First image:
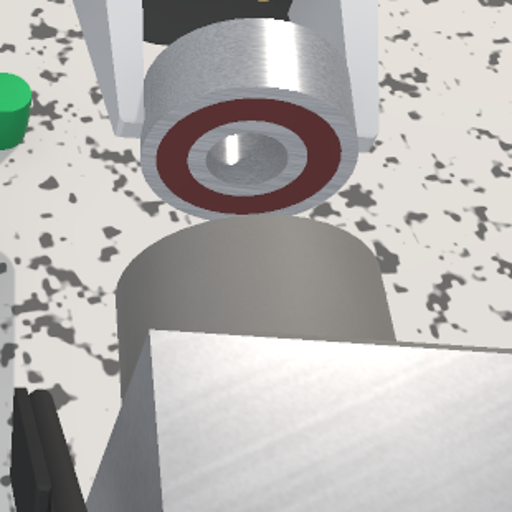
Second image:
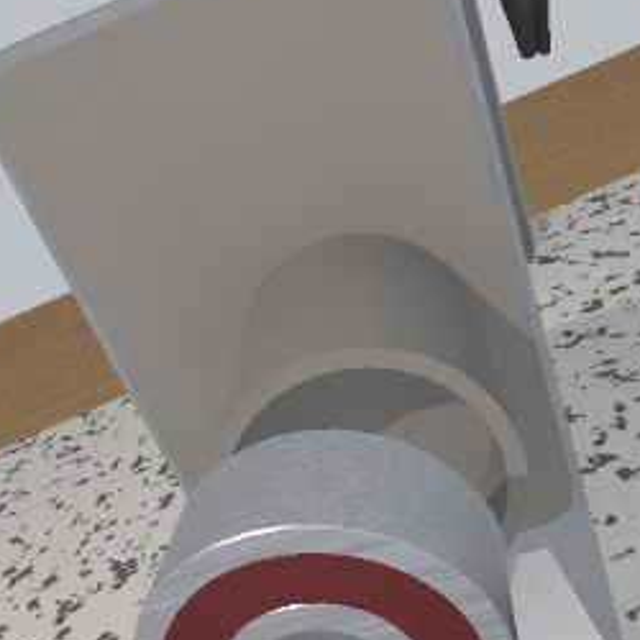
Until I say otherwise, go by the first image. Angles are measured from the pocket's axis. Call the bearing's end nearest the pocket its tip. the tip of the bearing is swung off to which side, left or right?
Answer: left

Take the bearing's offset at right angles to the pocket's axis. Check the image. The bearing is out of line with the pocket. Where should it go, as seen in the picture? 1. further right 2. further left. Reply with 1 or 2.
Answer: 2

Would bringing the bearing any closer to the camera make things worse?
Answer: Yes
